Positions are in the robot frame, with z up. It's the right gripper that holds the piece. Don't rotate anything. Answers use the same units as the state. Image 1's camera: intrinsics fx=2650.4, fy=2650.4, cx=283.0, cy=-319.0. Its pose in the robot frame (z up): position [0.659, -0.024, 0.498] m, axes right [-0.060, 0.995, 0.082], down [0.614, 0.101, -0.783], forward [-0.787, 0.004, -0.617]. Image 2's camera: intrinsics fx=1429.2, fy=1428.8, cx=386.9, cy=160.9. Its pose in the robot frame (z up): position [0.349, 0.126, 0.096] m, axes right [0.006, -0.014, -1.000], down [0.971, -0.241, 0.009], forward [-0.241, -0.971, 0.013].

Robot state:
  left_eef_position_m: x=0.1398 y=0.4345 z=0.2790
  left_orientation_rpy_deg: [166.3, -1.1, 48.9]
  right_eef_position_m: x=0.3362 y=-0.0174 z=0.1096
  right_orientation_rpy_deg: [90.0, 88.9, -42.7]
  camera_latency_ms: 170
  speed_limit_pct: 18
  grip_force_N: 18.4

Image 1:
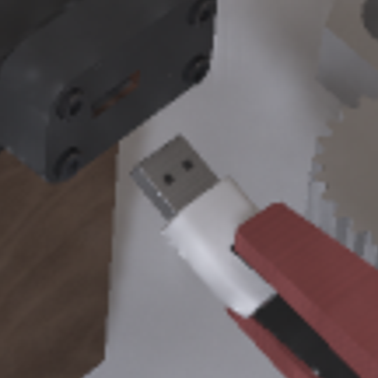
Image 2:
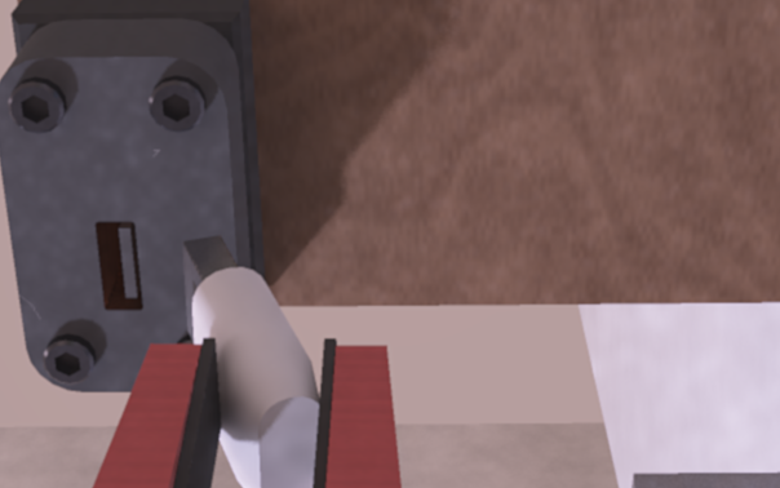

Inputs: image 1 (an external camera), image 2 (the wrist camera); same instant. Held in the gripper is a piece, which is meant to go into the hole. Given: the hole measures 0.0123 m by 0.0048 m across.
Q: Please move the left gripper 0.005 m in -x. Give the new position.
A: x=0.1348 y=0.4345 z=0.2790
